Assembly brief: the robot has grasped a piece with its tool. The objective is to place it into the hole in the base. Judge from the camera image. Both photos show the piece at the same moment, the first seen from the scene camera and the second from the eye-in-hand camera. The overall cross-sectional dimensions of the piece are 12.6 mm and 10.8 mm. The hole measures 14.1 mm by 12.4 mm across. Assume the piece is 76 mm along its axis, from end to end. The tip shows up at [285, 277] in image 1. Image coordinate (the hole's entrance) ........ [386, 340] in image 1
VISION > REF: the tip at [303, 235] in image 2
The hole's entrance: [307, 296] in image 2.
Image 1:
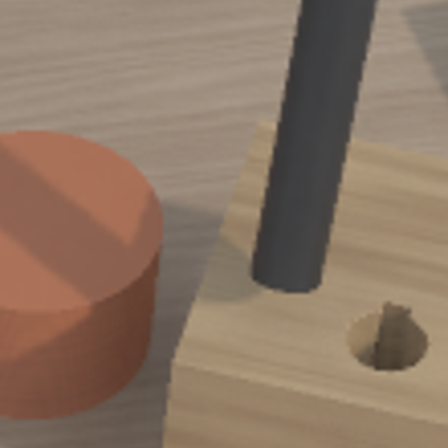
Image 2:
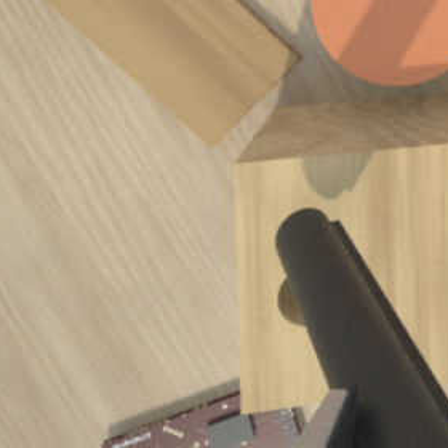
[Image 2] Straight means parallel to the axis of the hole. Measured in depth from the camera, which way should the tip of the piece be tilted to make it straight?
Toward the camera
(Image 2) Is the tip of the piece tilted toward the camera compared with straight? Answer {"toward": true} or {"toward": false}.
{"toward": false}
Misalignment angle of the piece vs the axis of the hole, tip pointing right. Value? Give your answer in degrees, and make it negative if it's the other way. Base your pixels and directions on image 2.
-19.8
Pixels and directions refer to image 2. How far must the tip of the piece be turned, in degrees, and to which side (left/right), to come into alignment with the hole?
19.8 degrees, right
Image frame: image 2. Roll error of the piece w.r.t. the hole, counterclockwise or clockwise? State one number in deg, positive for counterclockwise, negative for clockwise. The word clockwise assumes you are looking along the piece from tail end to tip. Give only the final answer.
-1.7
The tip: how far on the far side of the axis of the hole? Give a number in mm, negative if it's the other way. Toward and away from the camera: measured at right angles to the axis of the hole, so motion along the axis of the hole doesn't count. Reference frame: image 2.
-15.9
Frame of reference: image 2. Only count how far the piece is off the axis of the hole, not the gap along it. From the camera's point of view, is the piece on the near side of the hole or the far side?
The near side.
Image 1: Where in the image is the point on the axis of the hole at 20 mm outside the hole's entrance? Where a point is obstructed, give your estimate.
[403, 246]
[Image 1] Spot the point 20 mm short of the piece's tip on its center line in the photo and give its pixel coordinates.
[309, 154]
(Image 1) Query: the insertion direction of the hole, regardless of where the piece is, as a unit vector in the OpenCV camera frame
[0.03, 0.58, 0.81]
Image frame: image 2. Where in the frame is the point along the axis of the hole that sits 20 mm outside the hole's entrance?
[287, 360]
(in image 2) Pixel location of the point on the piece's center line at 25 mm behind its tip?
[332, 296]
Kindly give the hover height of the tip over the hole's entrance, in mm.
7.5
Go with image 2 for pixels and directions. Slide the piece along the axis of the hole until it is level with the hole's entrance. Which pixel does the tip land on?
[310, 217]
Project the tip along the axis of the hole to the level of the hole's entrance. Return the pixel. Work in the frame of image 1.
[280, 312]
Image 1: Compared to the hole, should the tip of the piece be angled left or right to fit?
Right.
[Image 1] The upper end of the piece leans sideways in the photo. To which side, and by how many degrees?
Right, 1.9°
